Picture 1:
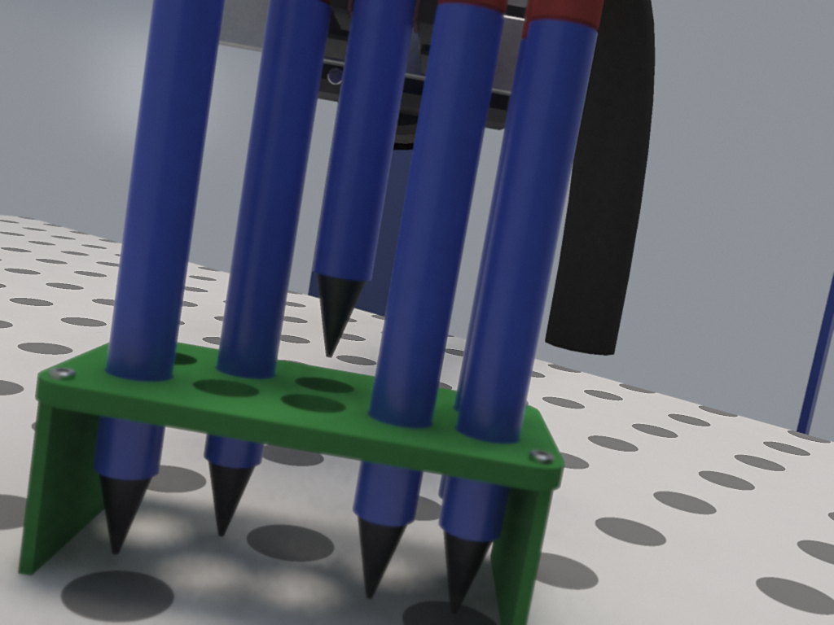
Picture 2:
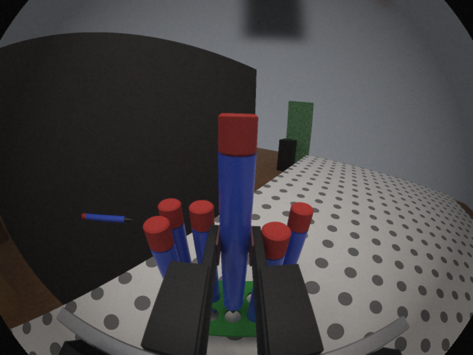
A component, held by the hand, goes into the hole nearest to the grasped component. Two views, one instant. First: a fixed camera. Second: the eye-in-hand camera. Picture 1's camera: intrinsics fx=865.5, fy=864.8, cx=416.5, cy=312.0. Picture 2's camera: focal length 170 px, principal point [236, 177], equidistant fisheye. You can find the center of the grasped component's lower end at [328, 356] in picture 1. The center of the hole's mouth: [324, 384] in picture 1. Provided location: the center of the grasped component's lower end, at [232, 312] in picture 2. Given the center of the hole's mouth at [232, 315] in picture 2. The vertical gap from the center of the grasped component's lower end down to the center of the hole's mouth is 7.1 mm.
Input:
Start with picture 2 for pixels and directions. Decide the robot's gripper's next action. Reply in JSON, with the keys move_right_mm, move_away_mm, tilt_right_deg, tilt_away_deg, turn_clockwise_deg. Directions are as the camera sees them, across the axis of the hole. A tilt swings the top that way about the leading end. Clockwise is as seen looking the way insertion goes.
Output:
{"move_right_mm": -0.1, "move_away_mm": 0.1, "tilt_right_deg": 0, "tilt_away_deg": 0, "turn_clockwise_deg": 0}
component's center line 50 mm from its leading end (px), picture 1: [361, 154]
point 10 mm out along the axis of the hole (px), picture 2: [232, 311]
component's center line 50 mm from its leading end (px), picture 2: [233, 283]
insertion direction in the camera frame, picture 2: [-0.02, 0.93, 0.37]
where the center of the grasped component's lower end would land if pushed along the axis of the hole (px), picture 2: [232, 315]
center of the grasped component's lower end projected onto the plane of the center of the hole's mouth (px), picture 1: [324, 384]
